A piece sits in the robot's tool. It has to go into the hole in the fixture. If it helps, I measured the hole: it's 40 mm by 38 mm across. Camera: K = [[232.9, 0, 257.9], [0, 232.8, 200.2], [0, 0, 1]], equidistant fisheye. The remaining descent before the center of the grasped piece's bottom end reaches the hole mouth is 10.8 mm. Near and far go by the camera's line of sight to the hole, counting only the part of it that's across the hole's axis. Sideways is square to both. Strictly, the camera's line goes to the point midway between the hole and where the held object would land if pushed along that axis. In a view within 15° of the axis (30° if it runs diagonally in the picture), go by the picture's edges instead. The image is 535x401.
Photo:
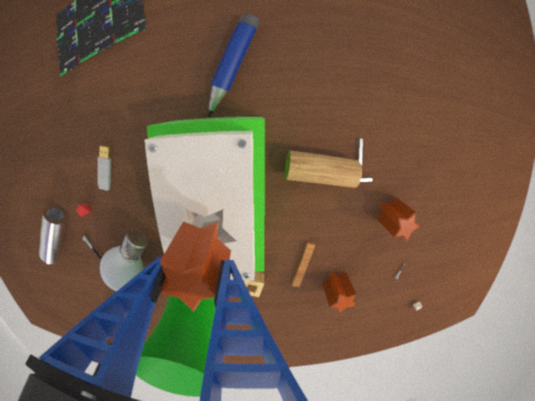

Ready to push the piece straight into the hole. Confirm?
Yes. It's lined up and straight, so slide it straight in.
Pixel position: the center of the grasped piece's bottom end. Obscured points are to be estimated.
(203, 241)
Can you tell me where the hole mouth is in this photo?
(206, 232)
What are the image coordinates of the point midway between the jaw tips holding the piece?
(195, 262)
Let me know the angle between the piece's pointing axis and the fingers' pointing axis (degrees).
5.1 degrees
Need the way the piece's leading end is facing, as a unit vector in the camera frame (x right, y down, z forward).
[-0.01, -0.37, 0.93]
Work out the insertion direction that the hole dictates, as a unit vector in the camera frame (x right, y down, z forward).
[-0.01, -0.37, 0.93]
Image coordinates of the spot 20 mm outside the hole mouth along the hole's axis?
(200, 249)
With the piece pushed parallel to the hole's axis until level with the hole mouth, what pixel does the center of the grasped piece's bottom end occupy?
(206, 232)
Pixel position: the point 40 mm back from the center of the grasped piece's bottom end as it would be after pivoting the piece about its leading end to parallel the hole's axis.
(187, 284)
